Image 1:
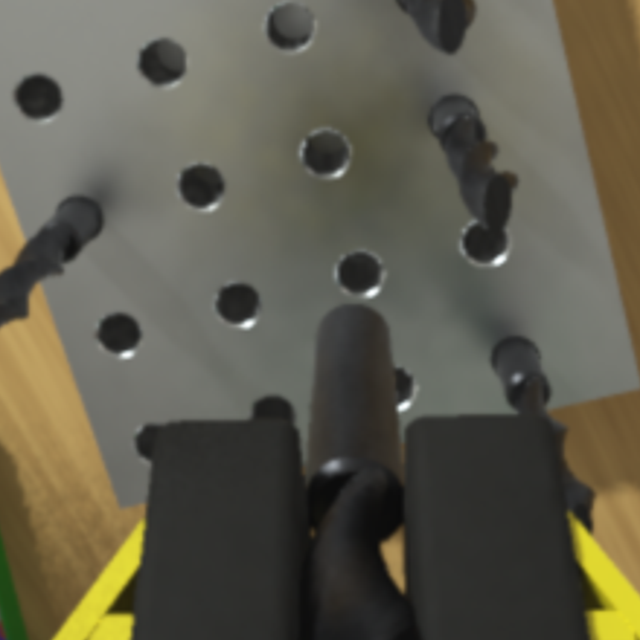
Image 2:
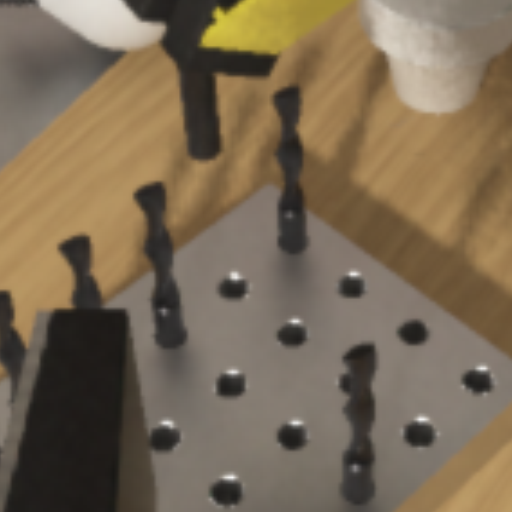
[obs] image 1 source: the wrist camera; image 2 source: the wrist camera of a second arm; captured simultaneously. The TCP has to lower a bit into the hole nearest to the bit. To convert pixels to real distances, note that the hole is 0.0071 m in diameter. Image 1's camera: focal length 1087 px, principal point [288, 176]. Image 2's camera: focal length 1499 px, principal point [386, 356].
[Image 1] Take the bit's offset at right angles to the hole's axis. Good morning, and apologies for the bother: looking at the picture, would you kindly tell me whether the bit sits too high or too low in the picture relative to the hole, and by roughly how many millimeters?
Too low, by 1.4 mm
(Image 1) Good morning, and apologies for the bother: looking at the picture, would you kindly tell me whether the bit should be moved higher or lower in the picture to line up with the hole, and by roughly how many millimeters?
Higher, by 1.4 mm
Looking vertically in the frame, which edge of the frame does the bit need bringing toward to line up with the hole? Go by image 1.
The top edge
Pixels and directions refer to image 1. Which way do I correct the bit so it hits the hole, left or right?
left
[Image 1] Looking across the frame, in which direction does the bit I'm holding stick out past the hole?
To the right.
